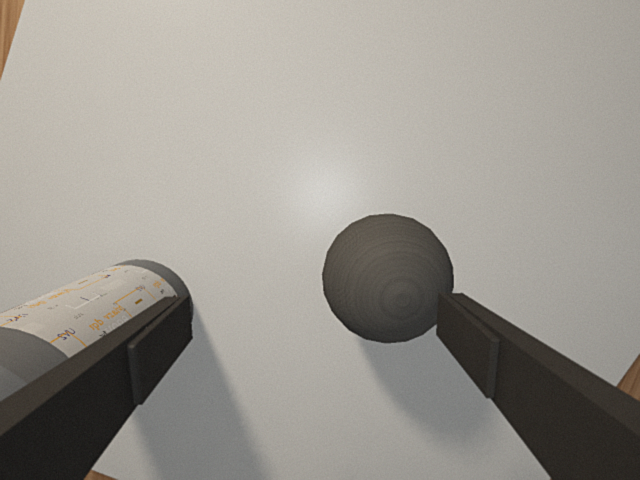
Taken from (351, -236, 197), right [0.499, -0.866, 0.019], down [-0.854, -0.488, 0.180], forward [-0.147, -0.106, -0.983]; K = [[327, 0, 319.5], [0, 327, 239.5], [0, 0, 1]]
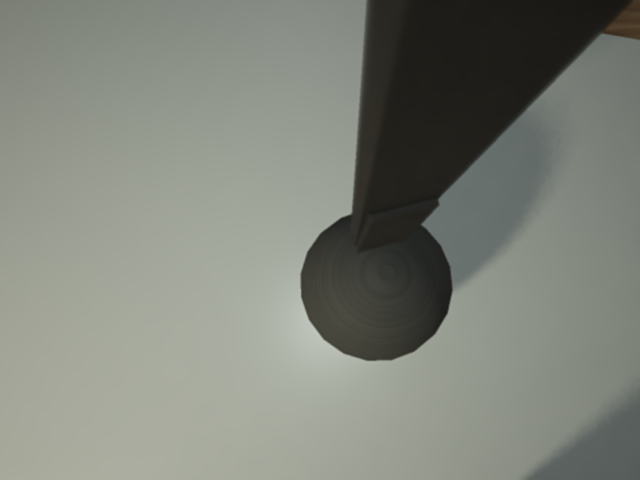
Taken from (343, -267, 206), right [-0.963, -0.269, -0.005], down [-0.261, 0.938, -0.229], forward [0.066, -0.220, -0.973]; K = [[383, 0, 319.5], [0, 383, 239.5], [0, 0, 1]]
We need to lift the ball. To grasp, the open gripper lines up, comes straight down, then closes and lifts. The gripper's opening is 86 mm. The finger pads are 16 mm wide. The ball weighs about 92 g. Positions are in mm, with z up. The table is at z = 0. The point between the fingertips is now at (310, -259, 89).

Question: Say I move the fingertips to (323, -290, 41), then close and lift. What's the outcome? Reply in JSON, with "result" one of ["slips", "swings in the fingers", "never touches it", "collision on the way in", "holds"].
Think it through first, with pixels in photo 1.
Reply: Open fingertips: (292, 285) and (464, 283)
Their height above the table: 41 mm
Way in: clear.
The fingers overlap it by 25 mm from their tips.
Width at the pads: 63 mm
Once gripped, the pads press on it about 10° from head-on.
Weight: about 92 g
Center of mass: (385, 276), 1 mm horizontally from the middle of where it's gripped
The pads can hold that.
Answer: {"result": "holds"}
